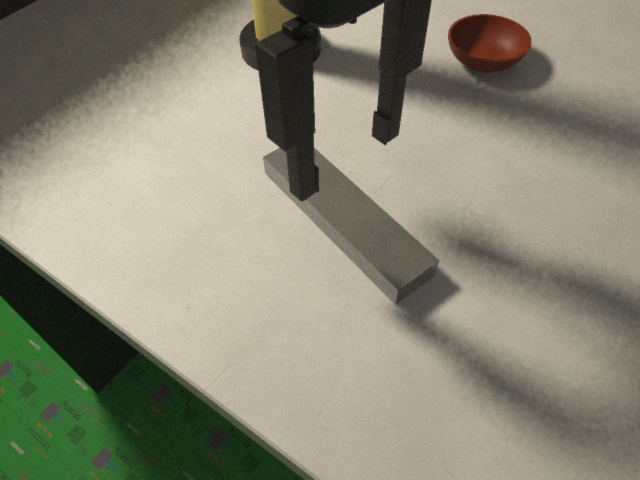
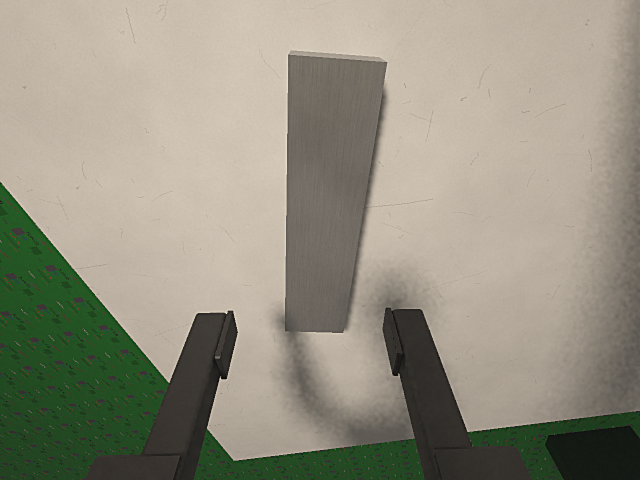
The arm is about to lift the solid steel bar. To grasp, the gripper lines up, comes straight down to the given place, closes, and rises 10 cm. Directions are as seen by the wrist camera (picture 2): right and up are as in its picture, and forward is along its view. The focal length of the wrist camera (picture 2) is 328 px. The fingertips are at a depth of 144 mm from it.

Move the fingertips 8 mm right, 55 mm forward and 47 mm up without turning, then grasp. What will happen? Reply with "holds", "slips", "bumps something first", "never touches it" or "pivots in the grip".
holds

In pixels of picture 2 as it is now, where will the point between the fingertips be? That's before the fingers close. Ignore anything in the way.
(326, 220)

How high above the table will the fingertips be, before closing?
9 mm
